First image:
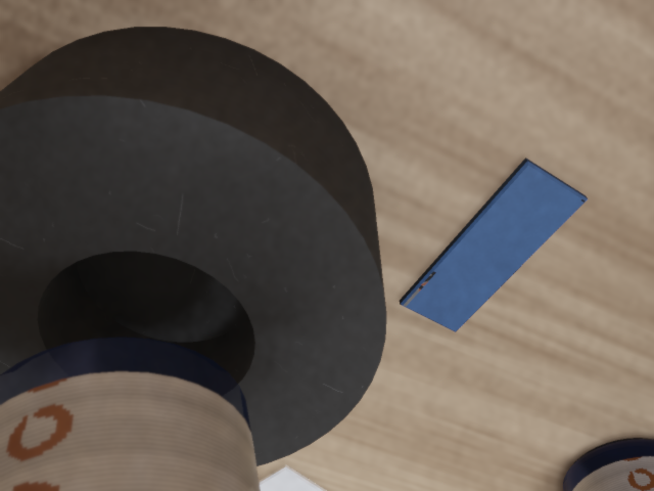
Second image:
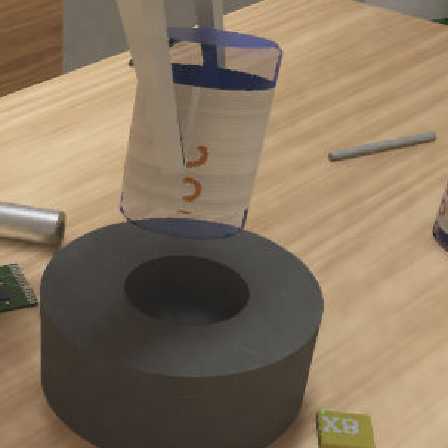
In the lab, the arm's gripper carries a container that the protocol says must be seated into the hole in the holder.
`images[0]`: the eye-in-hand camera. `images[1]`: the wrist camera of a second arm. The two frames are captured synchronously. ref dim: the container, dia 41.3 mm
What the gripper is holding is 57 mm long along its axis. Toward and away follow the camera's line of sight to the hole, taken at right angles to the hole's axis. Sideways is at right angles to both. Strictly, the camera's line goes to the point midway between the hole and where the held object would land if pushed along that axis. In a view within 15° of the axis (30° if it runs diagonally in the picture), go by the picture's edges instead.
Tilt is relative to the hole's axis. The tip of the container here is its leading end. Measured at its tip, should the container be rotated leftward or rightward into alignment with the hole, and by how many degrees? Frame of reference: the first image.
Rightward, 13°

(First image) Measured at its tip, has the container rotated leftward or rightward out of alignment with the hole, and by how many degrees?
Leftward, 13°

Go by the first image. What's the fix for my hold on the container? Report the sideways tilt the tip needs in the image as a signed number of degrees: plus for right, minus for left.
13°

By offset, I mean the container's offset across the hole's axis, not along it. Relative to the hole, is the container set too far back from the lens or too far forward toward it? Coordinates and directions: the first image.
Too far forward toward the lens, 5.4 mm.

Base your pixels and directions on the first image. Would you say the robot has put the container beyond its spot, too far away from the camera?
No
